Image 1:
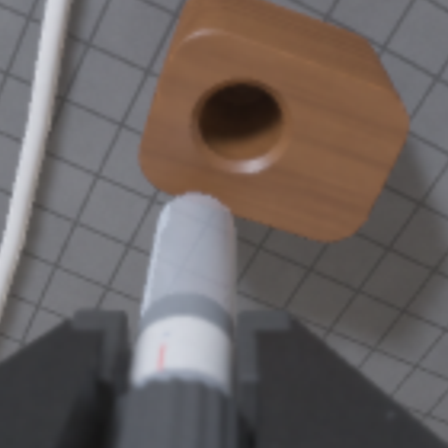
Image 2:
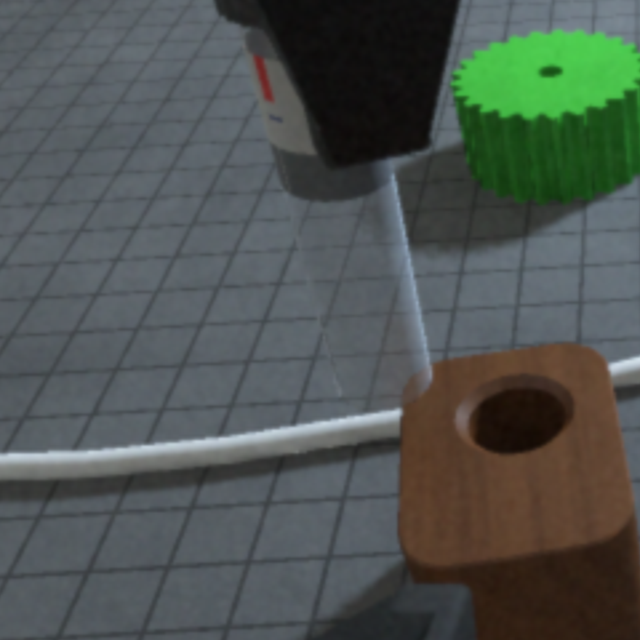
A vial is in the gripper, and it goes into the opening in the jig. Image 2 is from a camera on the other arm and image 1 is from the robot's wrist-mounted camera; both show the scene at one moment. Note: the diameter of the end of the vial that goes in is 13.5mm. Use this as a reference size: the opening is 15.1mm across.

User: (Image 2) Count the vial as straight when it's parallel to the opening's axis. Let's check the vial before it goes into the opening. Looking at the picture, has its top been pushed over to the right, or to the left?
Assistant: Right

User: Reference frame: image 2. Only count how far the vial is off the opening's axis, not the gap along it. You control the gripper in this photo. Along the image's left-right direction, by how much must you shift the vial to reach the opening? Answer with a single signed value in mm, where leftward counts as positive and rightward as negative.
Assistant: -17.2 mm

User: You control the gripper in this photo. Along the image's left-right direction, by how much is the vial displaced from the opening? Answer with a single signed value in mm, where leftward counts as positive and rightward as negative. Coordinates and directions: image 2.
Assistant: +17.2 mm
